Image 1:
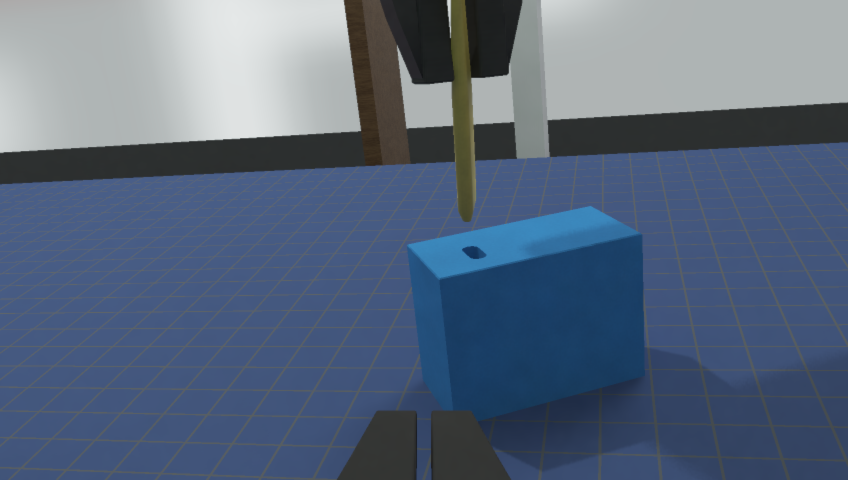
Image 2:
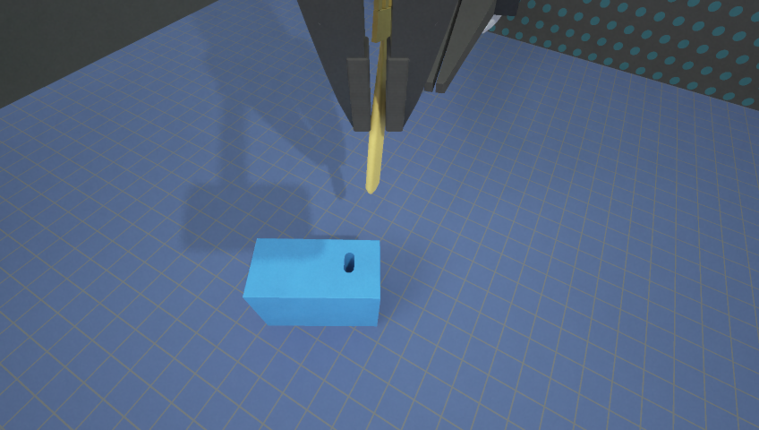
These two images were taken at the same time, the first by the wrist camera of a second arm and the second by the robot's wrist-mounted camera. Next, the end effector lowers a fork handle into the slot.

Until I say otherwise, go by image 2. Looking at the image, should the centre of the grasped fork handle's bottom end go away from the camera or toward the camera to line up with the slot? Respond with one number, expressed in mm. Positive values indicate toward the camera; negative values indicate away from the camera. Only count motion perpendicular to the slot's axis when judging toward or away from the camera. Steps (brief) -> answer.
Image 2: leading end at (372, 190), slot at (349, 262)
Image 1: leading end at (467, 215), slot at (474, 252)
Let g be the gap along the axis, d the offset away from image 2's camera, and s the offset to the right in image 2
s ≈ 13.1 mm
In image 2 it looks 37.3 mm out along the axis: 0.44 g + 0.9 d - 0.08 s = 37.3
In image 1 it looks 10.3 mm out along the axis: 0.93 g - 0.34 d - 0.13 s = 10.3
Solving: g = 24.2 mm, d = 30.8 mm
So: 30.8

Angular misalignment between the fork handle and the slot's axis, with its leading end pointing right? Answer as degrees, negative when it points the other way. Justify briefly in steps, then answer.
Leading end at (372, 190)
50 mm back along its center line: (379, 99)
If it were straight, that would be at (374, 114)
The difference has a component of 6.4 px right
At about 2.34 px/mm, that's 6.4 / 2.34 = 2.7 mm
Its upper end leans asin(2.7 / 50) = 3° that way, so its leading end points left
So: -3

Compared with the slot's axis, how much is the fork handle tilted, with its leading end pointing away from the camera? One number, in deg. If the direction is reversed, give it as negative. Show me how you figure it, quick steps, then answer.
Leading end at (372, 190)
50 mm back along its center line: (379, 99)
If it were straight, that would be at (374, 114)
The difference has a component of 18.0 px away from the camera
At about 1.5 px/mm, that's 18.0 / 1.5 = 12.0 mm
Its upper end leans asin(12.0 / 50) = 14° that way, so its leading end points toward the camera
So: -14

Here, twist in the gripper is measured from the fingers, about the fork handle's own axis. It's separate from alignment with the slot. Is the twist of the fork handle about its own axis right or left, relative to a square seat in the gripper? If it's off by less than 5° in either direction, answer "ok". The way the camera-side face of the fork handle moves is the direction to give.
left

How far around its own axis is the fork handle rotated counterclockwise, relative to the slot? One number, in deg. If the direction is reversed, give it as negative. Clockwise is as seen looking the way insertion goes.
-28

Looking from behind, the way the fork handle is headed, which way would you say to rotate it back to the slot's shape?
Counterclockwise.
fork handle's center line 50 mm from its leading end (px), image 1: (459, 43)
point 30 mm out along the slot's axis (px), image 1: (466, 163)
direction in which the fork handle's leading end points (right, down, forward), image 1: [0.07, 0.82, 0.56]
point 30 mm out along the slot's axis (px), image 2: (346, 234)
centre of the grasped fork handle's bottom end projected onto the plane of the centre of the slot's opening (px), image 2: (371, 215)
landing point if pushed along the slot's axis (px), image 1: (475, 294)

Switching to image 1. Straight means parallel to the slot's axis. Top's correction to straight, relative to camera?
14° away from the camera.

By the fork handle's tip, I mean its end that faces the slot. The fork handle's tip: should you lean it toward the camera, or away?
toward

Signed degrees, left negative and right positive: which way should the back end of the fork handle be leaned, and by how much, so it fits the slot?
-2°

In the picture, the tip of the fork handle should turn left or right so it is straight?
right
